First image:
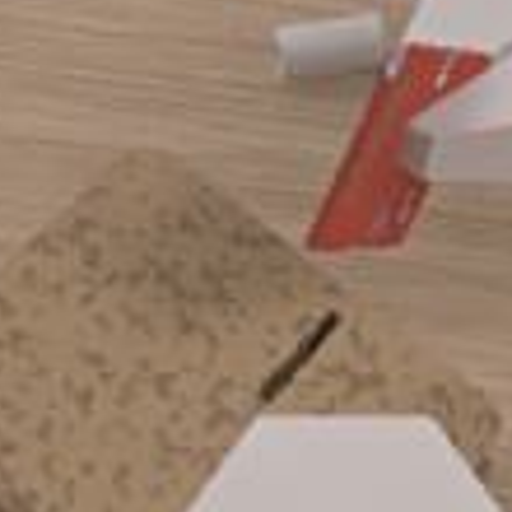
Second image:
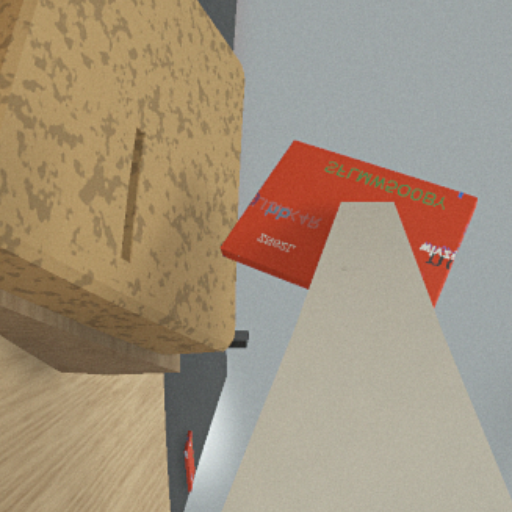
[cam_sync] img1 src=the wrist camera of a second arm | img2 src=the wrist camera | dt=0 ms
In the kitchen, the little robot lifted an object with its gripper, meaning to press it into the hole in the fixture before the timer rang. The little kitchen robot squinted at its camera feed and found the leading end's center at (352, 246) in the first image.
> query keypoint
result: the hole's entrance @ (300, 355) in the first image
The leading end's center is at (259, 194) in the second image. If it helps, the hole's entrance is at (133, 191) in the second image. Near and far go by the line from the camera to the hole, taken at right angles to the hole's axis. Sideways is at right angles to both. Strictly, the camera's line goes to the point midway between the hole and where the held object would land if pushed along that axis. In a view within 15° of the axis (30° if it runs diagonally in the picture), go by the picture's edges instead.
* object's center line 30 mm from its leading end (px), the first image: (441, 62)
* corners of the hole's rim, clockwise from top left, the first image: (331, 308), (343, 318), (269, 404), (255, 394)
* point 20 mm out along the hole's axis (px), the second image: (238, 173)
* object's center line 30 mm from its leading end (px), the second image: (440, 256)
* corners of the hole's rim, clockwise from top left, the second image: (137, 126), (145, 133), (130, 262), (121, 257)
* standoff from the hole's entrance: 23.0 mm
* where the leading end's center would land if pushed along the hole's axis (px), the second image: (136, 214)
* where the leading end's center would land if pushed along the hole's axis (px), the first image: (302, 336)

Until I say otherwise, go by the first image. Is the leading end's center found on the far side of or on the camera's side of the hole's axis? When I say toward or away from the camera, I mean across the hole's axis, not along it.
far side

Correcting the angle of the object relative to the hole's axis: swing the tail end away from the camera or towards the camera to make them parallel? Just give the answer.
towards

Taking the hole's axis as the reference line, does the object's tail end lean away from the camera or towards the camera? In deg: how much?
away, 26°

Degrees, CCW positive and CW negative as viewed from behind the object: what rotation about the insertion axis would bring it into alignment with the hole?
18°

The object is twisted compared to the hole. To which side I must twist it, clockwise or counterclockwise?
Counterclockwise

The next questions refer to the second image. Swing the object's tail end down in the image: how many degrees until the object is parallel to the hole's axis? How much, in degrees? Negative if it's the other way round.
-26

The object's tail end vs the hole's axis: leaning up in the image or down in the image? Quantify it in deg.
down, 26°
